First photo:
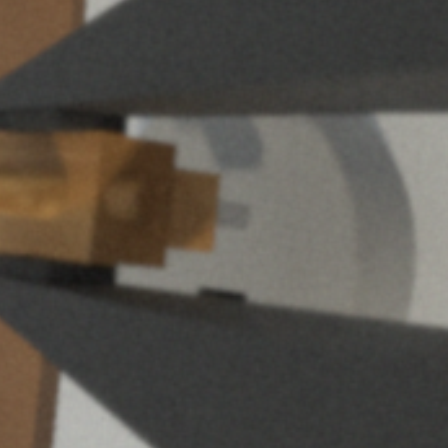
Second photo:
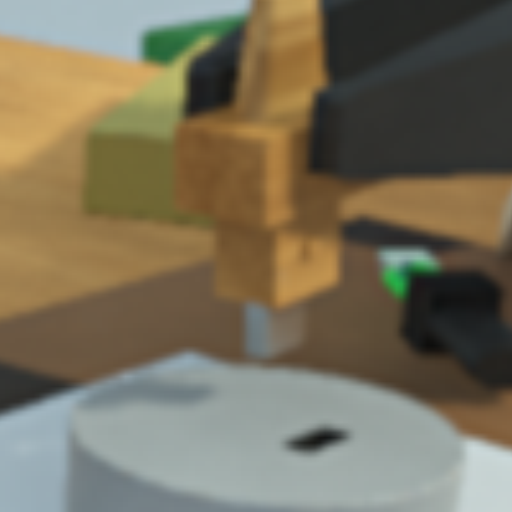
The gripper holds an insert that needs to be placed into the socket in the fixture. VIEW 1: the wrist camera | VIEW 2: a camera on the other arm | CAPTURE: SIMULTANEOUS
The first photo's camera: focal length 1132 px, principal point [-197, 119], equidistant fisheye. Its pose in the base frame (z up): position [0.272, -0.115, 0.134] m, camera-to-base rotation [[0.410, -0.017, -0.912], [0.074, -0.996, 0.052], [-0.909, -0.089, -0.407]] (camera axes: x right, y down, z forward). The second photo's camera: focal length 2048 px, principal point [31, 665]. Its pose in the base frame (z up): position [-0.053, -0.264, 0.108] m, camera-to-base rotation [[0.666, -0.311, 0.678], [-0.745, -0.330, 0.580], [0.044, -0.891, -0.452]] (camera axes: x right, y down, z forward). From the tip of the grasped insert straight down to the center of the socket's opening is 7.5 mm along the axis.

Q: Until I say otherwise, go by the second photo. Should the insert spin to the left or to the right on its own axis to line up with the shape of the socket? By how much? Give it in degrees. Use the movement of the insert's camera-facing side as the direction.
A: 0°

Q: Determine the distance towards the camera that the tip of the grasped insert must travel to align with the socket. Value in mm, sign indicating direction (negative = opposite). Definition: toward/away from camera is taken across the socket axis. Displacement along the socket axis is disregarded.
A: +13.0

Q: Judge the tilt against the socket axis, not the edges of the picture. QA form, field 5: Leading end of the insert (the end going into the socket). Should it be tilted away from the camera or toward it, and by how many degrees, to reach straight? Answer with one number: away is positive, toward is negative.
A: -2°

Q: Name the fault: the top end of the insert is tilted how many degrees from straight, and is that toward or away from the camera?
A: 2 degrees toward the camera

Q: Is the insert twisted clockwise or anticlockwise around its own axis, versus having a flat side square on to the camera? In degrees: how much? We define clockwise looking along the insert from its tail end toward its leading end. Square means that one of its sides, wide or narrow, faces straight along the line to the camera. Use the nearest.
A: Unclear from this view: probably between 64° clockwise and 29° clockwise. I'd look again from closer, or from another side.

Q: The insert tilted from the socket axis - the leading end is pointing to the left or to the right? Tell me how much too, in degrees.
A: 4° right

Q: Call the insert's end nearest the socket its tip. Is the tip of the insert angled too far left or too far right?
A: Too far right
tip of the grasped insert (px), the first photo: [227, 216]
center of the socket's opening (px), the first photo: [220, 306]
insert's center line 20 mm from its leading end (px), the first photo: [108, 202]
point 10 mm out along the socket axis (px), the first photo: [170, 306]
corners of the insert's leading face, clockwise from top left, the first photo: [207, 202], [250, 205], [248, 231], [205, 227]
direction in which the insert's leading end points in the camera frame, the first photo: [0.93, 0.13, 0.35]
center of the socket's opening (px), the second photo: [317, 440]
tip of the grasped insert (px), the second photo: [274, 348]
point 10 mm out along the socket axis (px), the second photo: [325, 365]
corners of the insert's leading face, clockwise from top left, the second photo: [245, 354], [283, 337], [303, 342], [265, 359]
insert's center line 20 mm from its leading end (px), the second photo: [278, 198]
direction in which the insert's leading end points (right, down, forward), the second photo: [0.03, 0.88, 0.47]
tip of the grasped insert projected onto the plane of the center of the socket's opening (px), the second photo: [269, 402]
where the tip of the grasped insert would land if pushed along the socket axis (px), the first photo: [265, 218]

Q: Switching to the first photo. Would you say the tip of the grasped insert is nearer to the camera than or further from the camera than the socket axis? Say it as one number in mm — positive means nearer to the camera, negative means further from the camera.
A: +8.1

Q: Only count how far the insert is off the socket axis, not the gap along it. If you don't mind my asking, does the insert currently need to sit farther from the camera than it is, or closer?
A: farther

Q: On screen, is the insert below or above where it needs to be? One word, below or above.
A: above
